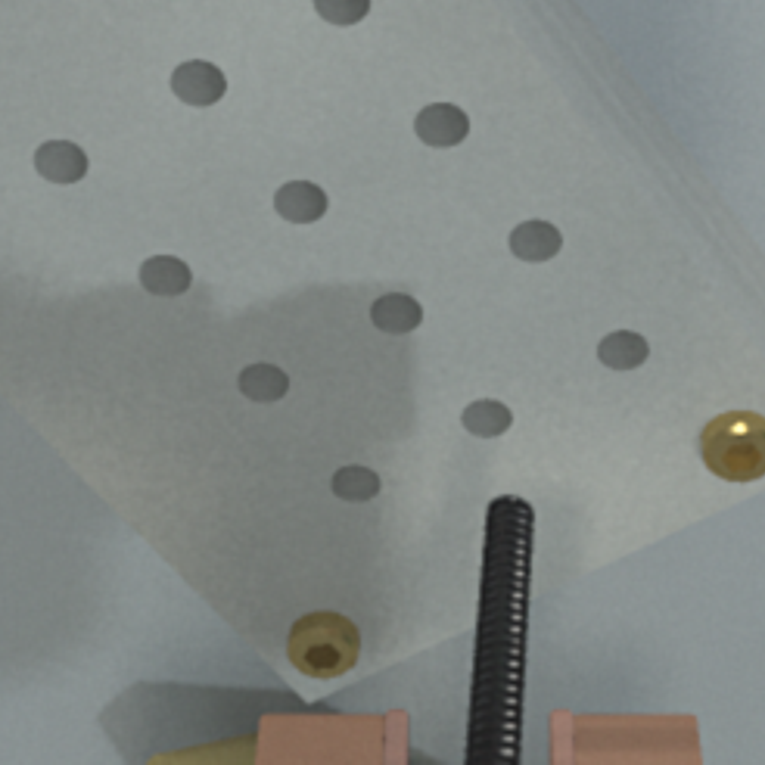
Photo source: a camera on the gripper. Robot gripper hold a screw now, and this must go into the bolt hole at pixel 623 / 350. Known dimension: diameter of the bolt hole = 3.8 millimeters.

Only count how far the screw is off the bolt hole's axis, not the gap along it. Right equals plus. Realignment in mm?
8 mm
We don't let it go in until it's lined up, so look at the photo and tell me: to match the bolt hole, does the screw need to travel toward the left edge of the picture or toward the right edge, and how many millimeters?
Toward the right edge, 8 mm
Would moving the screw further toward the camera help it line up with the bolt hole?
No
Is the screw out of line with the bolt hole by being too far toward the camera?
Yes
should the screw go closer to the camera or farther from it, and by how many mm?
farther from the camera, 8 mm
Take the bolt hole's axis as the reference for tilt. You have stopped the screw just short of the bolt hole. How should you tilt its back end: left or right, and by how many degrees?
Right, 5°
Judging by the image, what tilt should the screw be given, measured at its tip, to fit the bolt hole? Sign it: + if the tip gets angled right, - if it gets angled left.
-5°
